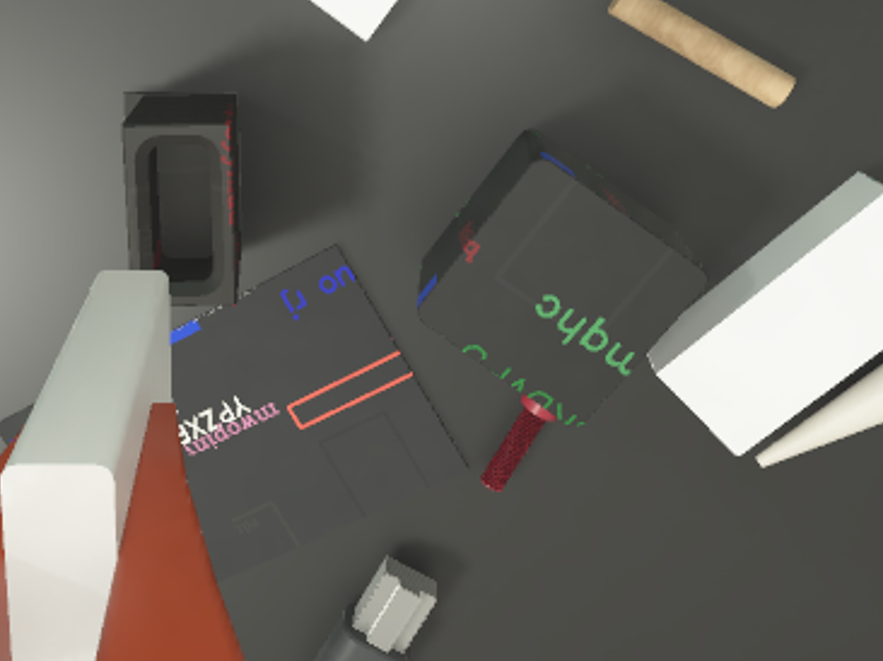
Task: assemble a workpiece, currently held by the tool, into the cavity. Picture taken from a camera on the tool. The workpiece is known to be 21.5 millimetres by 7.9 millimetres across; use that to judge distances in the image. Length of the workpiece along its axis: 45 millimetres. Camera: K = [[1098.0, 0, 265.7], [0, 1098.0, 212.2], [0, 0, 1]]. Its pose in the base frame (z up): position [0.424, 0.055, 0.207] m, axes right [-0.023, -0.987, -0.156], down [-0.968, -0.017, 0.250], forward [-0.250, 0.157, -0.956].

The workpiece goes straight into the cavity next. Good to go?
Yes. It's lined up and straight, so push it straight in.

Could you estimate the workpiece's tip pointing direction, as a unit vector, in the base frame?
[0.00, 0.16, -0.99]

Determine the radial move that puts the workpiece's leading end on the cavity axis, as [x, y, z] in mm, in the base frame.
[-0.1, 0.0, 0.0]
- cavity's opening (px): (180, 217)
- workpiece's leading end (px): (135, 362)
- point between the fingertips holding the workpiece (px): (111, 428)
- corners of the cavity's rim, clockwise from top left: (145, 147), (208, 146), (213, 284), (152, 285)
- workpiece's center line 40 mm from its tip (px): (74, 564)
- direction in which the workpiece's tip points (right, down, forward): [0.00, -0.25, 0.97]
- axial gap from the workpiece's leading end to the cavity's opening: 63.7 mm
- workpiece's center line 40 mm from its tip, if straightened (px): (73, 563)
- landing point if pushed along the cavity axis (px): (179, 216)
